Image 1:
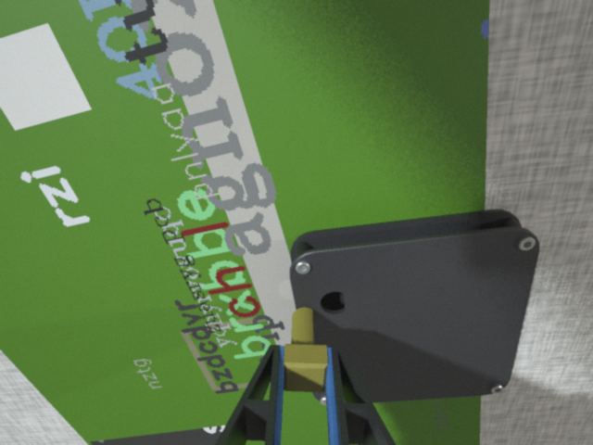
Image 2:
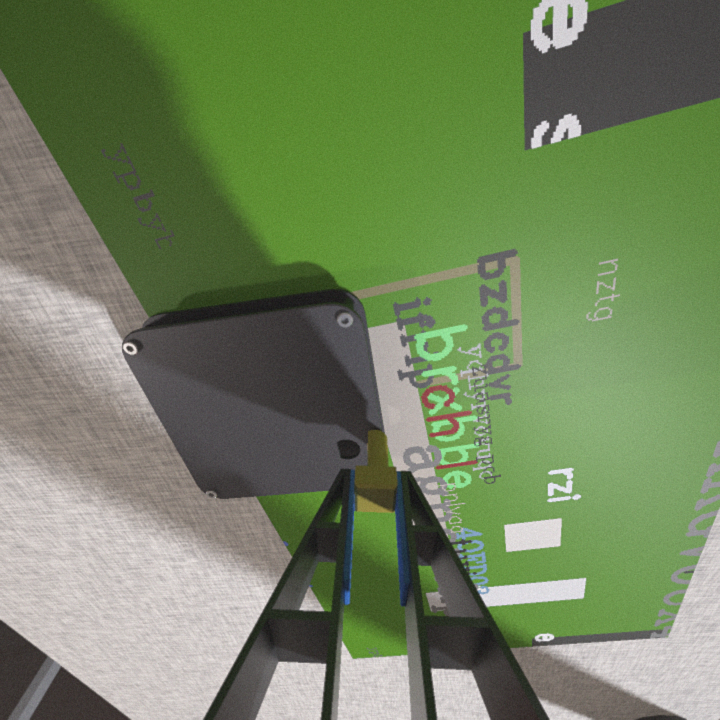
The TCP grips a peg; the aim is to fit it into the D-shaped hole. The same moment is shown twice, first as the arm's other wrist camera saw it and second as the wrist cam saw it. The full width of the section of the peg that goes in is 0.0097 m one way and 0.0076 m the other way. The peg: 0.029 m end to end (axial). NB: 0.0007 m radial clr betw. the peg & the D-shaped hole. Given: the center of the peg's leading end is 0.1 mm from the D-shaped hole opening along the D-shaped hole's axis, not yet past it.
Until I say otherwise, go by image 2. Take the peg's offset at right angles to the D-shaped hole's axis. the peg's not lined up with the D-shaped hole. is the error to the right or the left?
to the right

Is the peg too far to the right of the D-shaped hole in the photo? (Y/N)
Y

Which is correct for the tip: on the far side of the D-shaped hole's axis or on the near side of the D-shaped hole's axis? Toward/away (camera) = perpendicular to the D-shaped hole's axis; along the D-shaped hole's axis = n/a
Near side

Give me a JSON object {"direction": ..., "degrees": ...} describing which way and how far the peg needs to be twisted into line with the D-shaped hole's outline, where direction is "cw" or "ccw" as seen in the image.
{"direction": "ccw", "degrees": 9.6}

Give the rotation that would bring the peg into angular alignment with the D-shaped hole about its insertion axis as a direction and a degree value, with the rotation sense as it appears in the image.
anticlockwise 9.6 deg

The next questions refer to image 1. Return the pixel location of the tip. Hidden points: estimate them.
(304,315)

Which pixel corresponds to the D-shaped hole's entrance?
(335,303)

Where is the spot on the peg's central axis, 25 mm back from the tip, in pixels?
(305,370)

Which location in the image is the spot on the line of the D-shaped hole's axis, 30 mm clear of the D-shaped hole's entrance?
(342,370)

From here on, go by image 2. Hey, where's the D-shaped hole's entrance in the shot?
(346,449)

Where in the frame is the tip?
(374,438)

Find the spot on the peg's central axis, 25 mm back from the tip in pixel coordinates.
(375,491)

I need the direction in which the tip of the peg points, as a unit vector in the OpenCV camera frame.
[0.03, -0.52, 0.86]

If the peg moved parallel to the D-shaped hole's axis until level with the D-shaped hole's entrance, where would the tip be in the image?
(374,437)

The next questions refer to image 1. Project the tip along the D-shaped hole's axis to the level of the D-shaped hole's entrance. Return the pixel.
(304,315)

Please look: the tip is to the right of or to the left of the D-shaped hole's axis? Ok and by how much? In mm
Left, 11.6 mm

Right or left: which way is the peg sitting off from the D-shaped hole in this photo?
left
